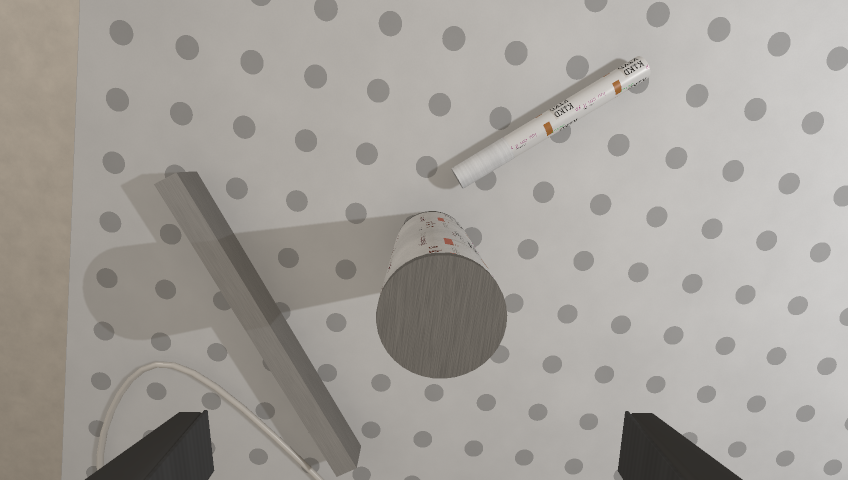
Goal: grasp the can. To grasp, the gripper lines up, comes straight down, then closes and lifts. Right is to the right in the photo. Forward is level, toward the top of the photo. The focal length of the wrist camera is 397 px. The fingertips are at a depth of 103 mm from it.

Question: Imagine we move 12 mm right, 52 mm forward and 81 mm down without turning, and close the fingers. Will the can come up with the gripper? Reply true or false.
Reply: false

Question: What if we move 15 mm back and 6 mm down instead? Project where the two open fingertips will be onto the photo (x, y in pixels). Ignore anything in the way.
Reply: [228, 474] and [605, 474]

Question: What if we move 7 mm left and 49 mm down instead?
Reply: [259, 350] and [539, 352]

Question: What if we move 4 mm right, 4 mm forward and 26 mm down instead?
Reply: [265, 373] and [594, 374]
